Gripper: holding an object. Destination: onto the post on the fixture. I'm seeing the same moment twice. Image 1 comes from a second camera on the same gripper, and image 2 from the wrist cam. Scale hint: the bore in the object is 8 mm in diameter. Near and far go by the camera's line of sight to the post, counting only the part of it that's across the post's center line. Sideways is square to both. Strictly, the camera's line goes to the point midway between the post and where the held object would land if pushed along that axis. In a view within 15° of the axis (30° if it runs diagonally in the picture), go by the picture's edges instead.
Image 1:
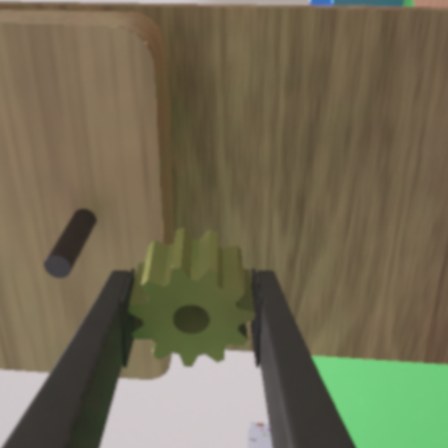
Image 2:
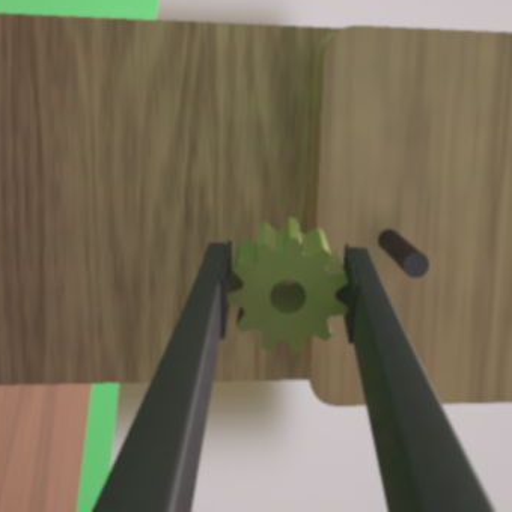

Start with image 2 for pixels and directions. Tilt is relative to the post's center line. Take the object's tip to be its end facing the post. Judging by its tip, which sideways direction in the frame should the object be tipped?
Left

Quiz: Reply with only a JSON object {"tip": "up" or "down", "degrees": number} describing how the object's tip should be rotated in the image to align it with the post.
{"tip": "down", "degrees": 2.1}

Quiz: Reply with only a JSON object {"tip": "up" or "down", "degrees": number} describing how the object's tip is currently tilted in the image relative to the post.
{"tip": "up", "degrees": 2.1}

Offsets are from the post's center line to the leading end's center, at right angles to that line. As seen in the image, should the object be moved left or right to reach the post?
Right

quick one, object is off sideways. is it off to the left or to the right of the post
to the left

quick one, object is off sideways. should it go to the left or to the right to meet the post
to the right
